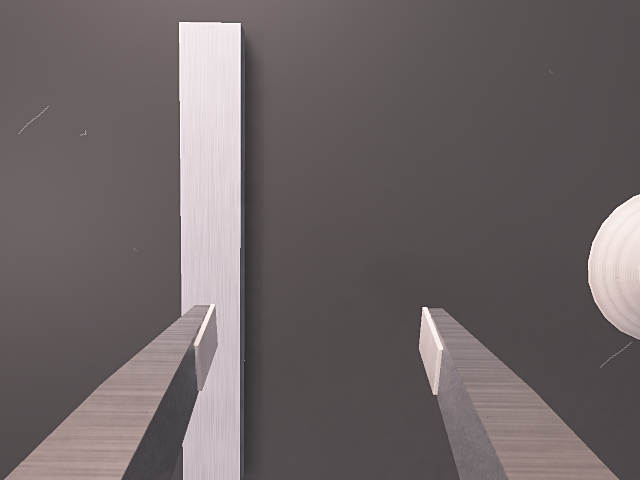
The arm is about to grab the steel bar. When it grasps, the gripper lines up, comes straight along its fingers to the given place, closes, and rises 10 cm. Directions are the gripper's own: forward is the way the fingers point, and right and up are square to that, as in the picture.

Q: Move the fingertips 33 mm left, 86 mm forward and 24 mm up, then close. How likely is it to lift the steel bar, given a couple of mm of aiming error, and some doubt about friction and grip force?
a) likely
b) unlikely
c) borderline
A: c

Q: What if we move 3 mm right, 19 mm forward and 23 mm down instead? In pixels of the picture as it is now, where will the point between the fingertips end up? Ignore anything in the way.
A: [325, 357]

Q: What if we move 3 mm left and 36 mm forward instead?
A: [311, 277]
